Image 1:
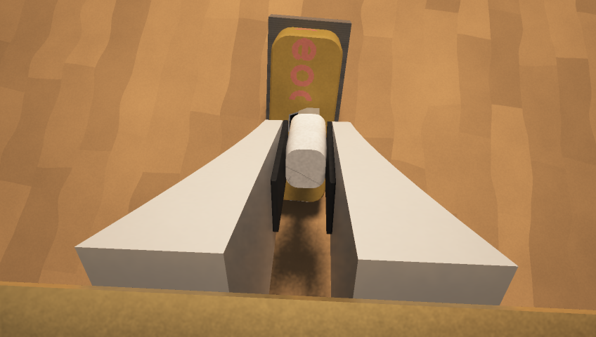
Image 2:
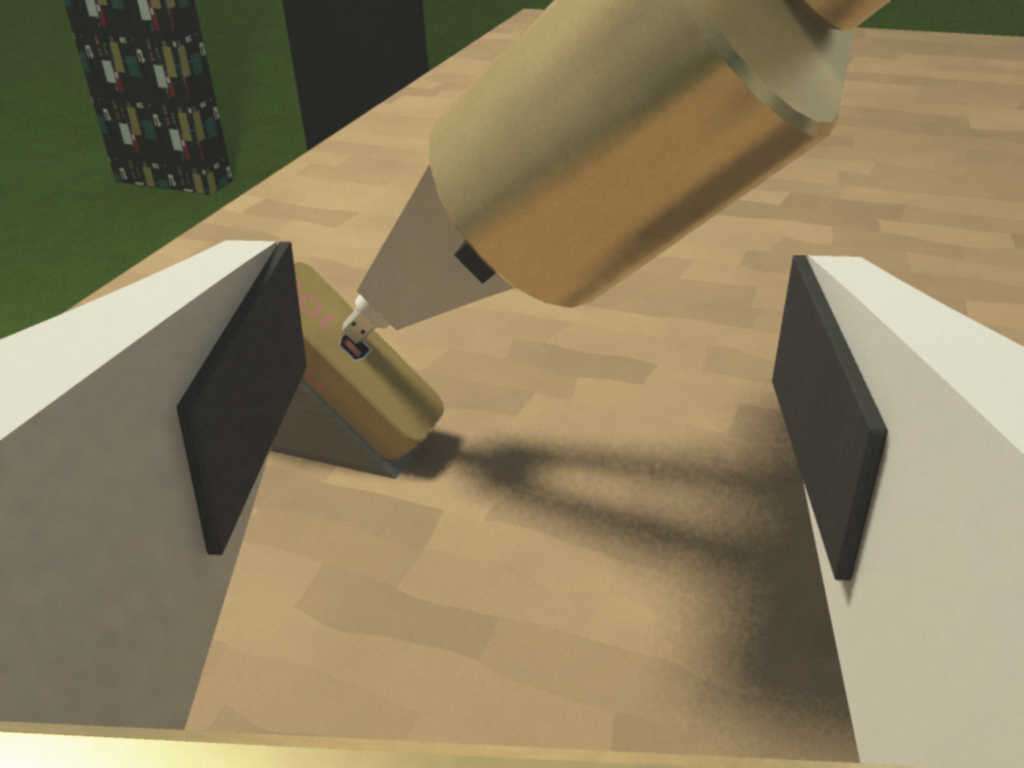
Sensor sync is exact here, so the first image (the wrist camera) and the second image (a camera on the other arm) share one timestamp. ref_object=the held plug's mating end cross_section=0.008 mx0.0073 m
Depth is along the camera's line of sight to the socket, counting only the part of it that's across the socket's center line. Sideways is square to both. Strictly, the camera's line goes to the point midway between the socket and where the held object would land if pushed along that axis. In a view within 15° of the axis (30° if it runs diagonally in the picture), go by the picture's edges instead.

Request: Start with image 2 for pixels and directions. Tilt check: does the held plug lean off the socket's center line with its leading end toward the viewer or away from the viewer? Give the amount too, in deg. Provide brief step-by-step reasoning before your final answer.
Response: If it were straight, the held plug would be seen about 46° from end-on
It's seen about 46° from end-on
Its back end leans 46 - 46 = 0°
Final answer: 0°
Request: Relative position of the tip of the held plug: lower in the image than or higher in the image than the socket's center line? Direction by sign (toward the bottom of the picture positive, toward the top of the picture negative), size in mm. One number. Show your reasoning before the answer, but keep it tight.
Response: Leading end at (353, 331), socket at (353, 346)
Gap along the axis ≈ 1.7 mm
Pushed straight in, it lands at (350, 334)
Its miss has a component of 10.9 px toward the top of the picture
Scale that way ≈ 3.35 px/mm
Offset = 10.9 / 3.35 = 3.3 mm
Final answer: -3.3
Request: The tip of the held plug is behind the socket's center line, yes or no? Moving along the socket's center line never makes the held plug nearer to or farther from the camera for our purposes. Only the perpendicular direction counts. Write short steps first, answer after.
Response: Image 2: leading end at (353, 331), socket at (353, 346)
Image 1: leading end at (308, 118), socket at (300, 124)
Let g be the gap along the axis, d the offset away from image 2's camera, and s the offset downward in image 2
s ≈ -3.3 mm
In image 2 it looks 3.1 mm out along the axis: 0.72 g + 0.7 d + 0.01 s = 3.1
In image 1 it looks 2.7 mm across the axis (right is positive): 1.0 d = 2.7
Solving: g = 1.7 mm, d = 2.7 mm
Final answer: Yes
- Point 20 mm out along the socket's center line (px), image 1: (297, 149)
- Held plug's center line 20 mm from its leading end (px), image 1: (307, 141)
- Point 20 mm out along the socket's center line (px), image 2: (390, 312)
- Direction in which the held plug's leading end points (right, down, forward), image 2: [-0.61, 0.48, 0.63]
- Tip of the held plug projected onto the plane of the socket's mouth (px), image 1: (308, 116)
